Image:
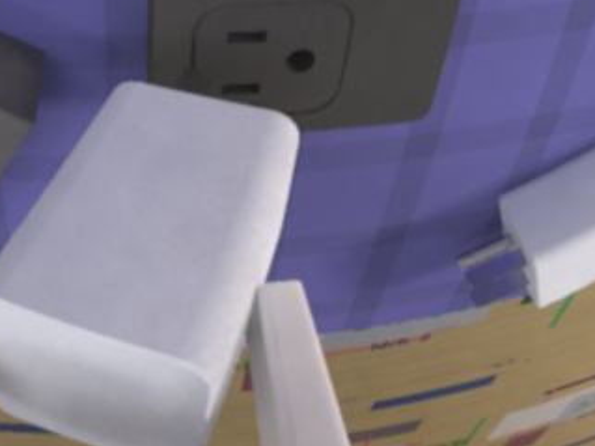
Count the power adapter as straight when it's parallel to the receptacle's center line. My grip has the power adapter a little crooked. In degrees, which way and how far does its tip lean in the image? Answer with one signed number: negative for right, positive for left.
-20°
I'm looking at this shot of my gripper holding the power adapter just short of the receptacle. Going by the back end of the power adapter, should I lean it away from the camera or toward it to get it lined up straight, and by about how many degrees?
Away from the camera, 9°
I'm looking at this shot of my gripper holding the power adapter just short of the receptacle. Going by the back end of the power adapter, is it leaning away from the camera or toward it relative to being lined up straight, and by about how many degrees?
Toward the camera, 9°
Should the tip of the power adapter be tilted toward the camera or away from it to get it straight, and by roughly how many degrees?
Toward the camera, 9°
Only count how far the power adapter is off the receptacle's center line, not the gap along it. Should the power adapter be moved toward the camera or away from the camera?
toward the camera
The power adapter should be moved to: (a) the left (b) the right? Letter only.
b
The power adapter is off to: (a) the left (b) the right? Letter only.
a
